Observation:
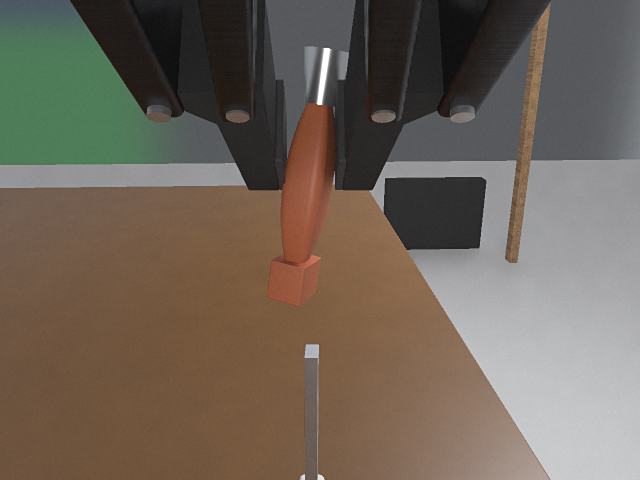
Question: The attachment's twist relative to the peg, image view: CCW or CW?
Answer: CW

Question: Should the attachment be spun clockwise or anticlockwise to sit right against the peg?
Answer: anticlockwise

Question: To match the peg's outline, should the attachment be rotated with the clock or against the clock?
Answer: against

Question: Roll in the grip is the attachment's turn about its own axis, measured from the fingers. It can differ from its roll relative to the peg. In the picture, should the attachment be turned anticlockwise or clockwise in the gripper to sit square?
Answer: anticlockwise

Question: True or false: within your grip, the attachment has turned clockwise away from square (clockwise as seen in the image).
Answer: True

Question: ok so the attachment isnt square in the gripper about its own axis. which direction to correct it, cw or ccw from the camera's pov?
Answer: ccw

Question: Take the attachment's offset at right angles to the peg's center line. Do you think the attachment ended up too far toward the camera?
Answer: Yes

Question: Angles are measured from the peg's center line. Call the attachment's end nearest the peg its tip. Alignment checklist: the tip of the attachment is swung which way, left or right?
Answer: left

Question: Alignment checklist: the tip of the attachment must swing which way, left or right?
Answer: right

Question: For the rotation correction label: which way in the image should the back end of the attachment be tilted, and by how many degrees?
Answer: Left, 8°

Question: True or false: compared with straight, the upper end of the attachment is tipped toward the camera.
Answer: False

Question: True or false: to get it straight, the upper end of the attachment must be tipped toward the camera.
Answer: True

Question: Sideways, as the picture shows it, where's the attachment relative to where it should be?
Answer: Too far left
